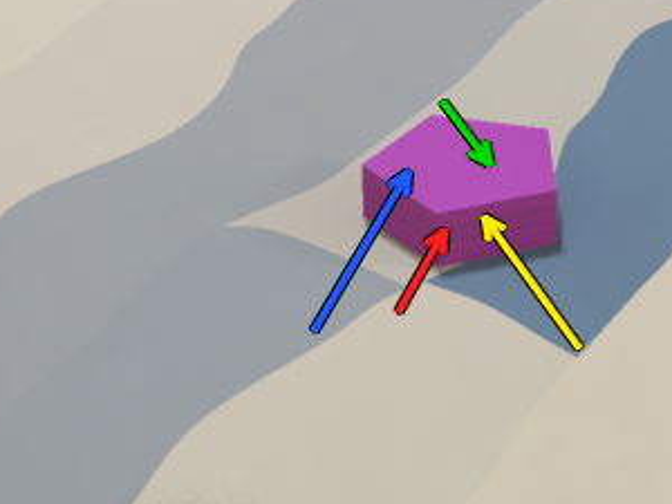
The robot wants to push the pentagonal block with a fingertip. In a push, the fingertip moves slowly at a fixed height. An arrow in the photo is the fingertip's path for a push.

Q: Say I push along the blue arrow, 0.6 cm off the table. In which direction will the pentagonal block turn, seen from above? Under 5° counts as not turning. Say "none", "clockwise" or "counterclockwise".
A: clockwise
